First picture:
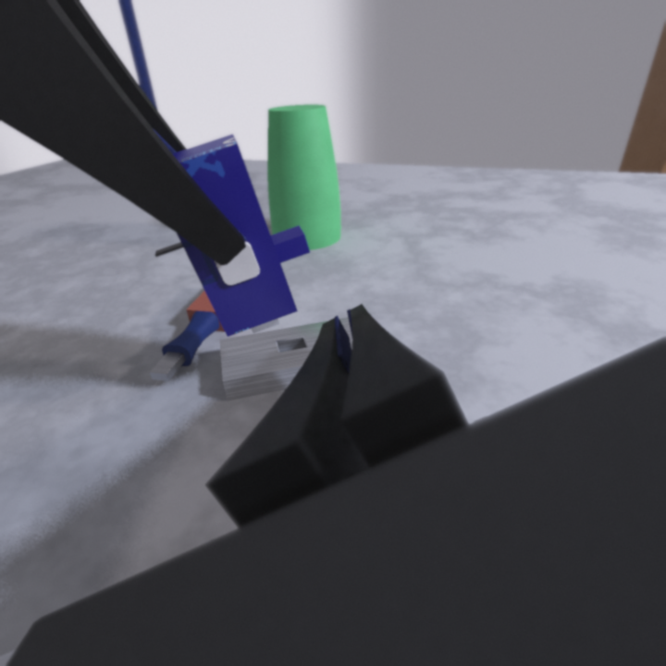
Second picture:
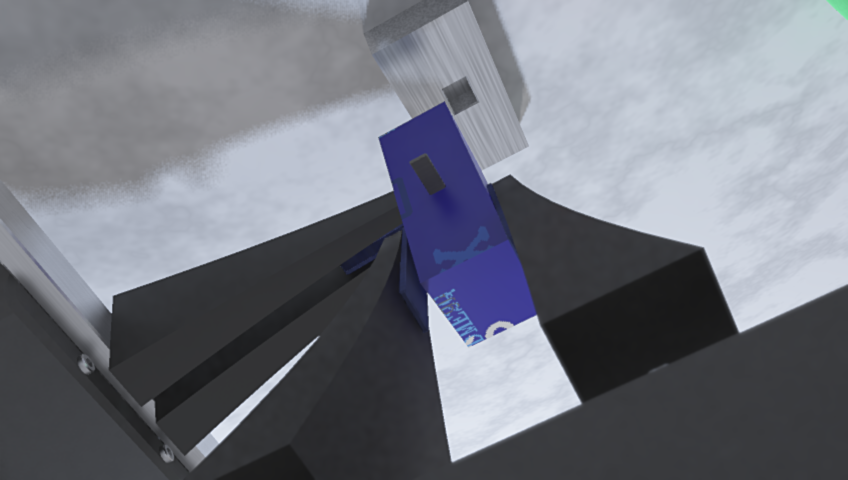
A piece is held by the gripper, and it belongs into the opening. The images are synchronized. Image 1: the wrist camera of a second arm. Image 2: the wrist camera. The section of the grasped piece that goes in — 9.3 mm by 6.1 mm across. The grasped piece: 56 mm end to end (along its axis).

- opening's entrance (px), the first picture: [291, 343]
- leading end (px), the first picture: [265, 324]
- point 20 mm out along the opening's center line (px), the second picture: [484, 144]
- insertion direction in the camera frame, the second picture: [-0.28, -0.76, 0.58]
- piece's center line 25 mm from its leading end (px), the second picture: [449, 199]
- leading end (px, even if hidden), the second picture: [426, 141]
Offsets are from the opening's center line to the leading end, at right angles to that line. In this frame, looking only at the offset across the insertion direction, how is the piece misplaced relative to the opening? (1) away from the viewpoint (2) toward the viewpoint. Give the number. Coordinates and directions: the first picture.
2
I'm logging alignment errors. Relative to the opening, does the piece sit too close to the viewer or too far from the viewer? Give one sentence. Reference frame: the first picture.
It sits too close to the viewer.
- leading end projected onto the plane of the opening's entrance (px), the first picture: [272, 367]
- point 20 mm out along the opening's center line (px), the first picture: [286, 298]
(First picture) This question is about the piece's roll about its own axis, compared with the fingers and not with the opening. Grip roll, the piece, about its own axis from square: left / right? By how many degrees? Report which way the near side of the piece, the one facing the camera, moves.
0 degrees
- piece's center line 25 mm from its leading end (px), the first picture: [237, 258]
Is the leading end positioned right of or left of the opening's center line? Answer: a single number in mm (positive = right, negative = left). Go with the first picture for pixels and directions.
-8.4
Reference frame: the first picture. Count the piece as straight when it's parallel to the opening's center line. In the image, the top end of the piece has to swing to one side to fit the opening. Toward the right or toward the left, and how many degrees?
Toward the right, 12°
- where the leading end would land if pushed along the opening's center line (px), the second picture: [407, 95]
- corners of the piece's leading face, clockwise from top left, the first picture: [252, 324], [276, 315], [279, 324], [253, 333]
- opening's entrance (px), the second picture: [460, 96]
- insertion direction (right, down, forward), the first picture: [0.05, 0.83, 0.55]
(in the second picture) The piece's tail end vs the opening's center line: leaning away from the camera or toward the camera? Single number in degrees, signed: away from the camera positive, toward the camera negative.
-12
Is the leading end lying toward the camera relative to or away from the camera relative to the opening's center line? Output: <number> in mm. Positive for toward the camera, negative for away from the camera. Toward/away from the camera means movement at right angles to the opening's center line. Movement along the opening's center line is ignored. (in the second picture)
8.7
